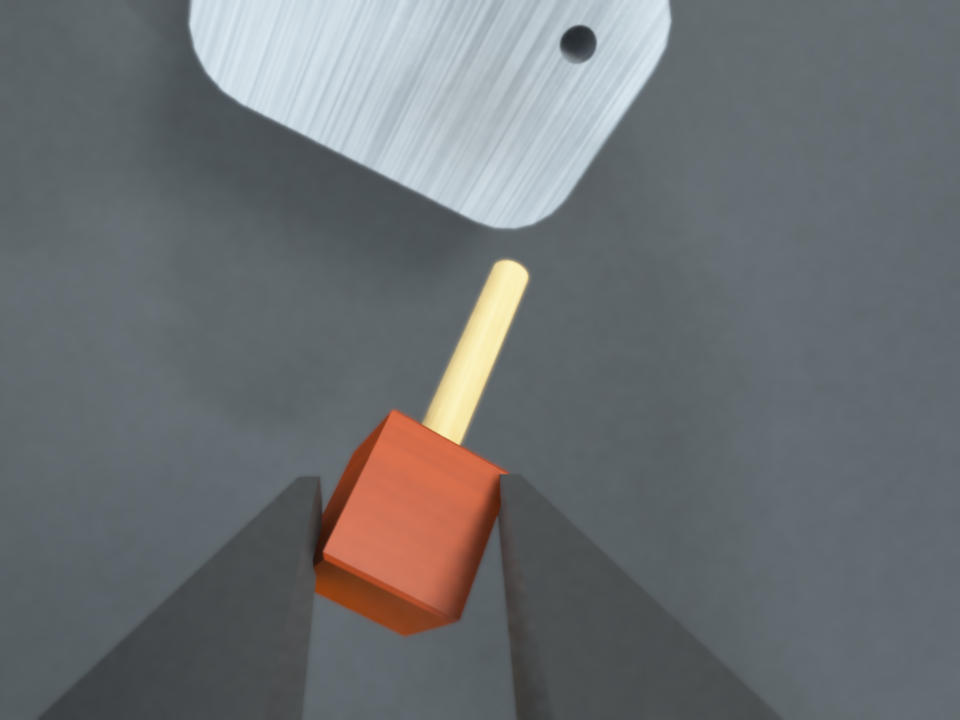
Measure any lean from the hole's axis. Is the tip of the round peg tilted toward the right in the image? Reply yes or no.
yes
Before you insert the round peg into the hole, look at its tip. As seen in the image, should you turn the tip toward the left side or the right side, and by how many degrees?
The left side, 21.2 degrees
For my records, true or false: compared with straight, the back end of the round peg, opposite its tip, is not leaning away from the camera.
False
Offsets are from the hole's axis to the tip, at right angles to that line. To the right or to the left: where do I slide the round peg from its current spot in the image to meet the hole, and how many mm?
To the right, 15 mm
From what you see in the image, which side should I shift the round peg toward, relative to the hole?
The right
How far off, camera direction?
23 mm too far from the camera.
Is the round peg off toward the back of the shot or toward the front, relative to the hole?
Toward the back
